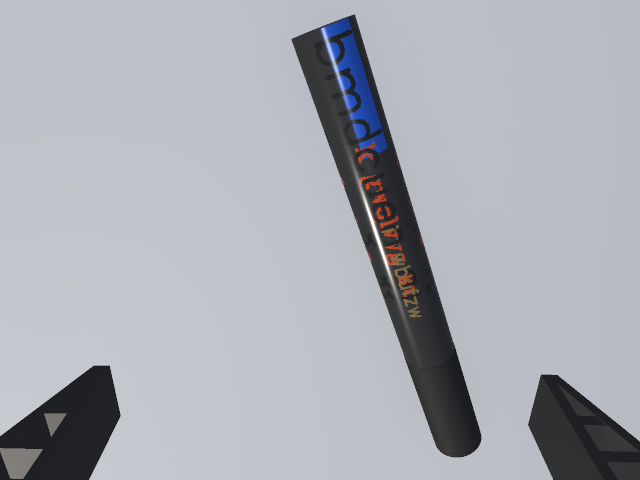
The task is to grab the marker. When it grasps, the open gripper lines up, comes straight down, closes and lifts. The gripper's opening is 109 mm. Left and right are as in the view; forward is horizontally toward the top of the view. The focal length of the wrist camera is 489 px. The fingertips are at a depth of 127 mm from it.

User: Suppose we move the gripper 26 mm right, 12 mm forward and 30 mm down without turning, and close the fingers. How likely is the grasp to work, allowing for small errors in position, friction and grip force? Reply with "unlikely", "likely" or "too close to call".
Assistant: likely
